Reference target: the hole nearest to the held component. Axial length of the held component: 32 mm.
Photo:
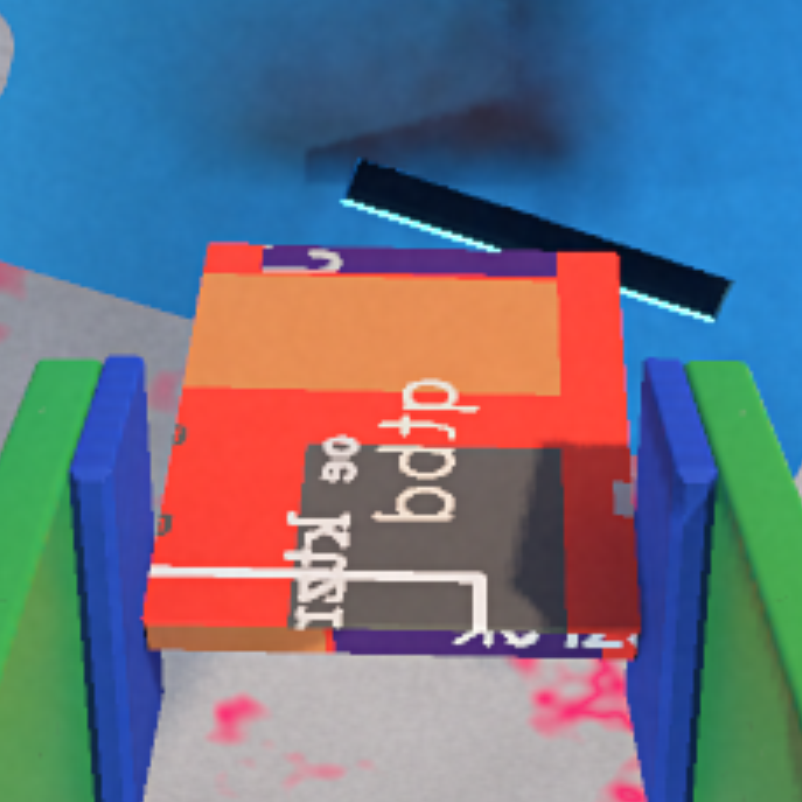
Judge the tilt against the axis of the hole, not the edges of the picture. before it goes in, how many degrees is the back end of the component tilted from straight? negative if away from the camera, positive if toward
-8.2°

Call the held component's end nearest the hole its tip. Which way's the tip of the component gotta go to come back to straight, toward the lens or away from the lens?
Away

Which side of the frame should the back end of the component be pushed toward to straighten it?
Right

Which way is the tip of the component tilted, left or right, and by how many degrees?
Right, 1.6 degrees

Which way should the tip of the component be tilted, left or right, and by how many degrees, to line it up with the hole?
Left, 1.6 degrees

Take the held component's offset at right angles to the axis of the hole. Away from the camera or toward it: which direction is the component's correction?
Away from the camera.

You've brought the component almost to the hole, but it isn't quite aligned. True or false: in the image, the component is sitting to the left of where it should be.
True

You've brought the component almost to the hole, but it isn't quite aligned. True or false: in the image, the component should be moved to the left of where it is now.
False

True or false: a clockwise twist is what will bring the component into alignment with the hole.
True

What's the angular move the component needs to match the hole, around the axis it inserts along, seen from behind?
18.6 degrees clockwise

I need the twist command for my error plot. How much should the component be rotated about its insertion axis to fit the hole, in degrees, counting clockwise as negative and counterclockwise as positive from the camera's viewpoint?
-18.6°
